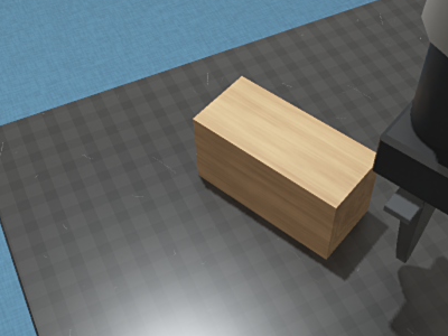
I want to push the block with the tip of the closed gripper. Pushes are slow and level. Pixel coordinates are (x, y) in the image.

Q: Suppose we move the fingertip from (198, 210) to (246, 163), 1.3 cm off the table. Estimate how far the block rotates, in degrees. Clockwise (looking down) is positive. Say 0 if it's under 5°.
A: 29
